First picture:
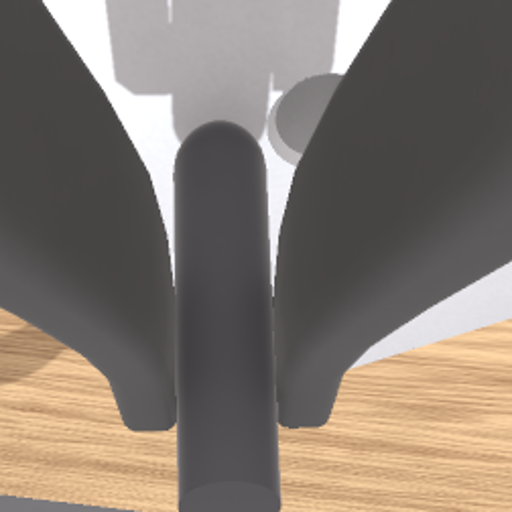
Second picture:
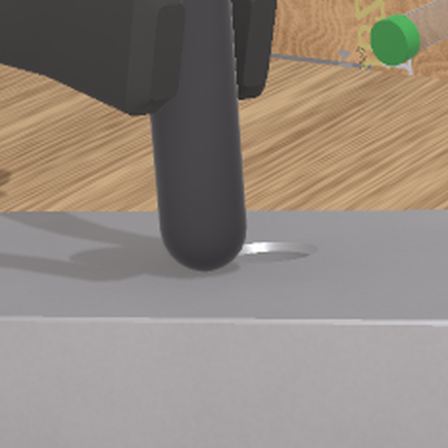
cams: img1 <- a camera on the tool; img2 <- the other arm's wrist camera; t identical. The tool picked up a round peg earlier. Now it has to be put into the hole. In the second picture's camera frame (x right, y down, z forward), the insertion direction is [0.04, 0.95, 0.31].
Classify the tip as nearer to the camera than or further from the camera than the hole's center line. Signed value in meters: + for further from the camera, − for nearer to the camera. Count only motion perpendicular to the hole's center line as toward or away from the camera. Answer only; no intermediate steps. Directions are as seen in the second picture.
-0.0098
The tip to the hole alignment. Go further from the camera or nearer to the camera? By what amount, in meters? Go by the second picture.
0.0098 m further
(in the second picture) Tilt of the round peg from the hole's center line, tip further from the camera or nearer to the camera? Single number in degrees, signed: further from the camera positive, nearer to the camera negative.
0
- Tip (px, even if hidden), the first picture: (218, 137)
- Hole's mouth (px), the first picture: (325, 124)
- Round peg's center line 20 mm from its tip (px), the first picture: (222, 276)
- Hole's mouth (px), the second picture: (267, 252)
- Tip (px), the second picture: (206, 269)
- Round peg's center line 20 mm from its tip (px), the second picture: (194, 115)
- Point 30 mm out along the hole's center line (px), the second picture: (251, 28)
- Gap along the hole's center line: 0.0001 m
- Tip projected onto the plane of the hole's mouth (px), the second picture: (206, 270)
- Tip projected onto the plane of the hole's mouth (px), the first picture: (218, 136)
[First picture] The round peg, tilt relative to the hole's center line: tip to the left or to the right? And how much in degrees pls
1 degree left
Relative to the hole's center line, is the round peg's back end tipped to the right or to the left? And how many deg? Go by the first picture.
1 degree right
